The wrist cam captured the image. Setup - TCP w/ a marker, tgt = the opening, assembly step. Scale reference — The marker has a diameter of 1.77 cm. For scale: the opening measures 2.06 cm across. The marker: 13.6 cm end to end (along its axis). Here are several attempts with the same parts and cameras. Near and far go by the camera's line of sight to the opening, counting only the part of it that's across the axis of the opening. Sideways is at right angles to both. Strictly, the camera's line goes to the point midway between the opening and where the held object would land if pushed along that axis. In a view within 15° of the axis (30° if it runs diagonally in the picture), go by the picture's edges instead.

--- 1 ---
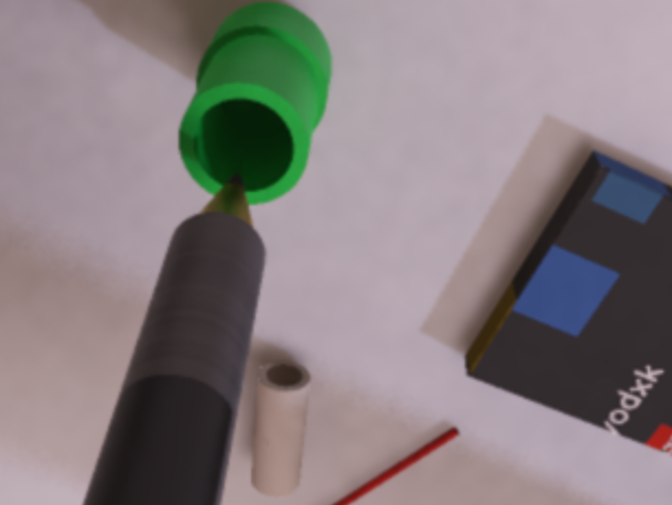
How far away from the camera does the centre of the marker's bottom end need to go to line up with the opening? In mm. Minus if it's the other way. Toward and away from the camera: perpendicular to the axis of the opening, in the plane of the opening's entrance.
-7

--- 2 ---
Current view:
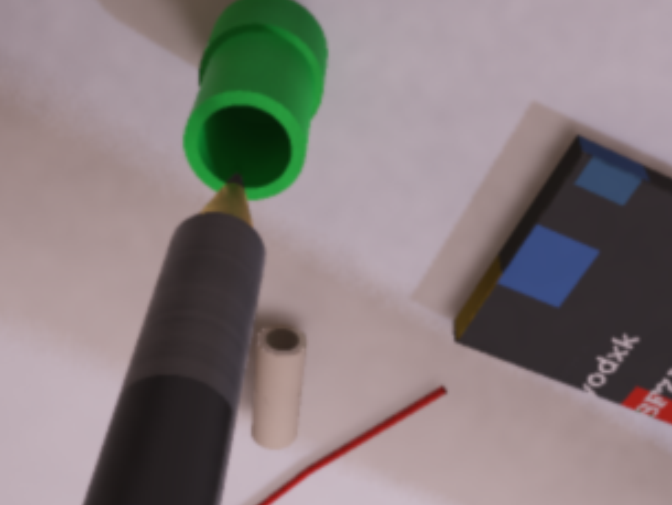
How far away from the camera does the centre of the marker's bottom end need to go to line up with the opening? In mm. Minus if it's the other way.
0
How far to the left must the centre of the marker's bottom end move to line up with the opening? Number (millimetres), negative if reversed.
0

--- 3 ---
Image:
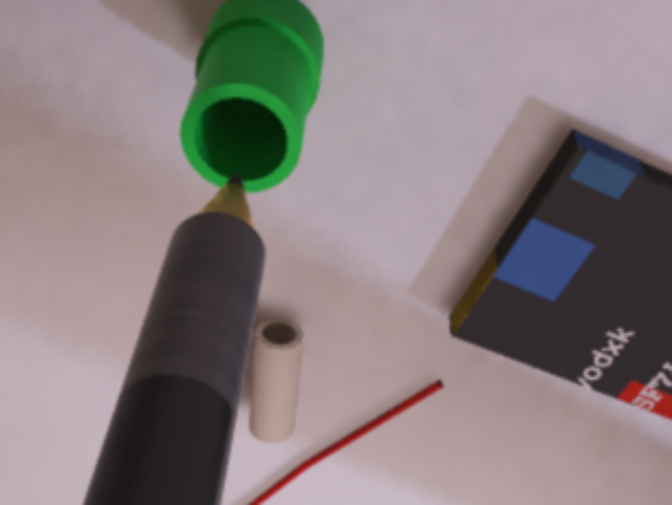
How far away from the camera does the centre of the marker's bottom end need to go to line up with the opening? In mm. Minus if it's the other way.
0
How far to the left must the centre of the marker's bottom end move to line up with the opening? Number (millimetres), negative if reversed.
1

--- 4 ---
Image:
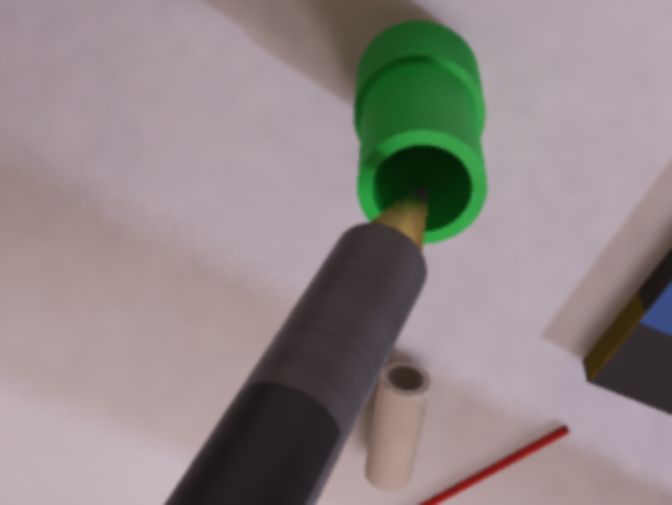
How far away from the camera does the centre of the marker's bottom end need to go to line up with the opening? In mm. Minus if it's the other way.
1
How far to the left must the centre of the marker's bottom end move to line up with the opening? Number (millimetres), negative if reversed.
0
